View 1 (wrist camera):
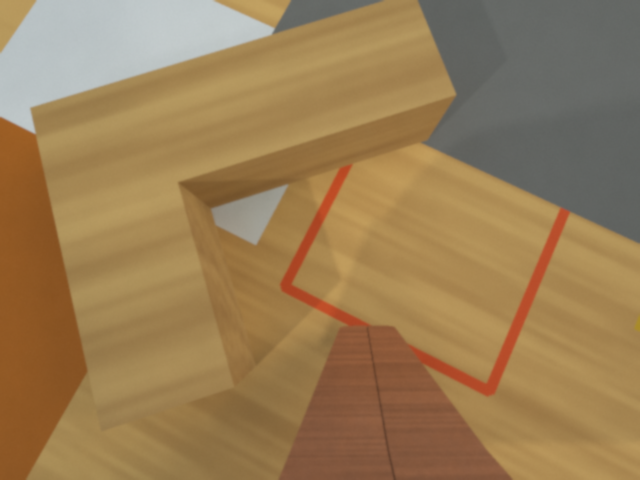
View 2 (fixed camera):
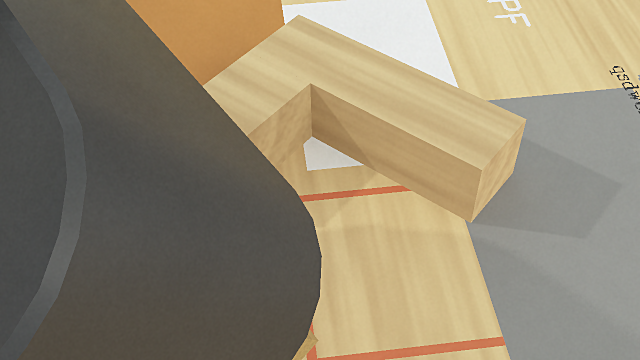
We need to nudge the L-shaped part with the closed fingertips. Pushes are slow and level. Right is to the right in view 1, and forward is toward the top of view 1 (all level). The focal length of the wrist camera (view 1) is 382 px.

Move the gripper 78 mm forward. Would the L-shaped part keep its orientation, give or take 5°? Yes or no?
No
